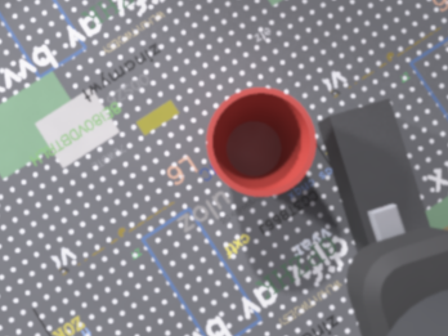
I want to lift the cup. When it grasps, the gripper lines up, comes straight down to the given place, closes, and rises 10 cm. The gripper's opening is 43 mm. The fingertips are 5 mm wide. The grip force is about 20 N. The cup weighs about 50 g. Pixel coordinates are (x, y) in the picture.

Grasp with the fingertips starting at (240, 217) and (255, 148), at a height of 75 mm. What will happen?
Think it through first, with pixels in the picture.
Way in: clear.
The fingers overlap it by 9 mm from their tips.
Width at the pads: 3 mm
Once gripped, the pads press on it head-on.
Weight: about 50 g
Center of mass: (256, 145), 31 mm horizontally from the middle of where it's gripped
The pads can hold that.
Answer: It's held firmly, and lifts cleanly.
